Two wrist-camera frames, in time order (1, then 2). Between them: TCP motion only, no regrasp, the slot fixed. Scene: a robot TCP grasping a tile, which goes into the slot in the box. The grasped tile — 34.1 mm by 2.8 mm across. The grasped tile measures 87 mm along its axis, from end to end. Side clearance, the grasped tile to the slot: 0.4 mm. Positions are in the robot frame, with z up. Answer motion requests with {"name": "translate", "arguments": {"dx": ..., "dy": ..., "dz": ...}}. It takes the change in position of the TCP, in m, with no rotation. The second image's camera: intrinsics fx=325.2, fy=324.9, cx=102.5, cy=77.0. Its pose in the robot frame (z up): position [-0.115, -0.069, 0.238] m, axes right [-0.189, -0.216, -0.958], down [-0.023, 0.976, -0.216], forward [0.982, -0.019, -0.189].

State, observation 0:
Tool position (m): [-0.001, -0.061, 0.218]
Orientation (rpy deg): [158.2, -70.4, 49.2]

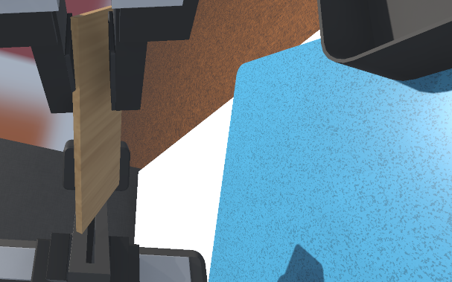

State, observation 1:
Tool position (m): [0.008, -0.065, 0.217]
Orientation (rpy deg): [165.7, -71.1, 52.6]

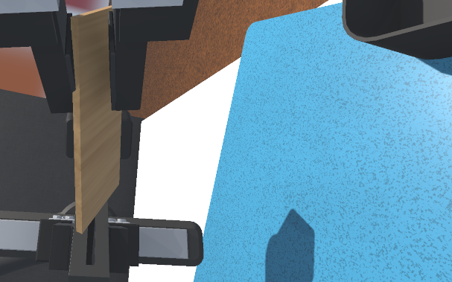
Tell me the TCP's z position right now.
0.217

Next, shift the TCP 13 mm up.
{"name": "translate", "arguments": {"dx": 0.000, "dy": 0.000, "dz": 0.013}}

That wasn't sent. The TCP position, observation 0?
[-0.001, -0.061, 0.218]

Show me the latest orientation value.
[165.7, -71.1, 52.6]
